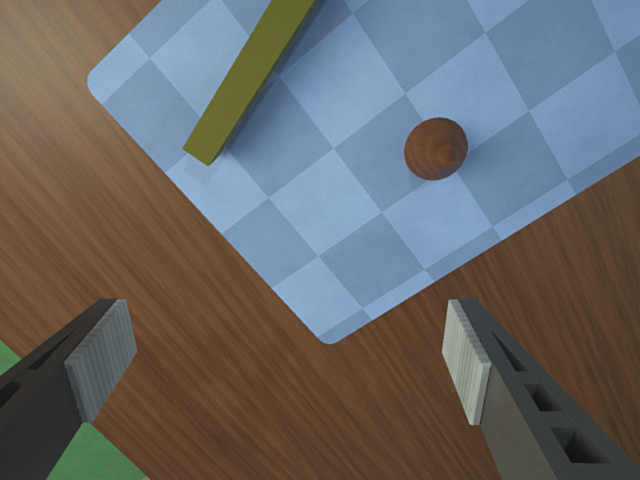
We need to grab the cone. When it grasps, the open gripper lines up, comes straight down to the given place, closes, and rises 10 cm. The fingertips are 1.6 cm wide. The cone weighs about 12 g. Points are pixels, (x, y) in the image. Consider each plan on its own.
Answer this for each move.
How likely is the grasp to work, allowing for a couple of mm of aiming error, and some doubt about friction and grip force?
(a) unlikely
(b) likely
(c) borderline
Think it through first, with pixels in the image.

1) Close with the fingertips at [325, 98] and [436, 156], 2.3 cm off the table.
Way in: a finger hits the cone at [448, 161].
Answer: a

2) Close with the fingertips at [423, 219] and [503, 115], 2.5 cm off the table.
Way in: clear.
The fingers overlap it by 0.6 cm from their tips.
They meet a corner or a slope.
That's too steep for friction to hold.
Answer: a
